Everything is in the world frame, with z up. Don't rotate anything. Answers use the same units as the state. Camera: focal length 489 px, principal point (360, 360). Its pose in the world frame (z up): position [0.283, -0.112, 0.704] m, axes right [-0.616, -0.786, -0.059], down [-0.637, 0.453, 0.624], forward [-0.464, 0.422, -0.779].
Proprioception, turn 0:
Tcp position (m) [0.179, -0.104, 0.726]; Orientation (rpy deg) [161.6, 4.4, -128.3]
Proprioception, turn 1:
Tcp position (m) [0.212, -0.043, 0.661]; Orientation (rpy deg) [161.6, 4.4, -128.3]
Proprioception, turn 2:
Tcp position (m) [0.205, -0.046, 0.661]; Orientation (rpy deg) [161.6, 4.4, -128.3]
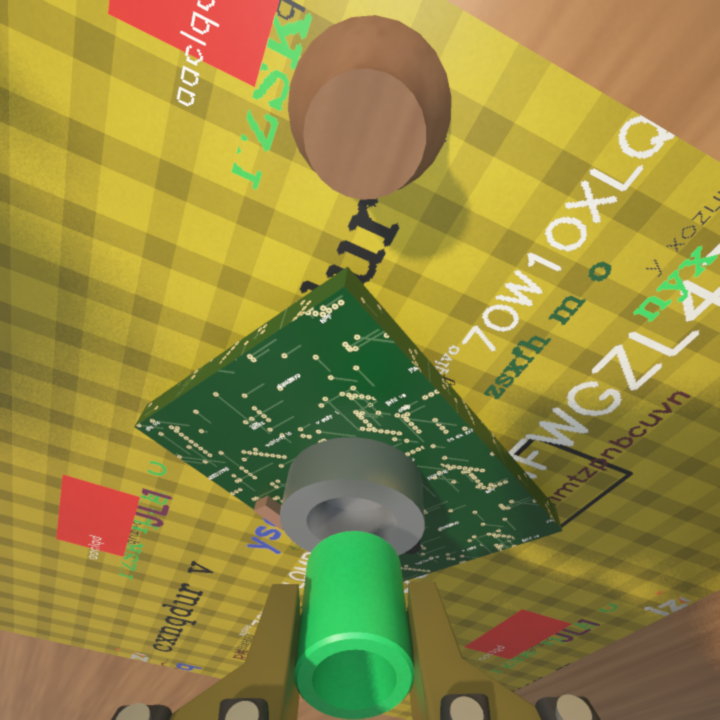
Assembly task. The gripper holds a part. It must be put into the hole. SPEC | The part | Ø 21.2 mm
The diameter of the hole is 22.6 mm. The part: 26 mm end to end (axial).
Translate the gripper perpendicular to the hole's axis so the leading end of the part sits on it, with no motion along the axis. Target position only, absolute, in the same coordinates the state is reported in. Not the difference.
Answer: [0.204, -0.043, 0.661]

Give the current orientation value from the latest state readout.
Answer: [161.6, 4.4, -128.3]

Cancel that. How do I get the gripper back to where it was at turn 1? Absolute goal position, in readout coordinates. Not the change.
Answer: [0.212, -0.043, 0.661]

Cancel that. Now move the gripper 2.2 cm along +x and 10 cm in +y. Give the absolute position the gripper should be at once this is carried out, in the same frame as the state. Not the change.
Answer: [0.227, 0.054, 0.661]
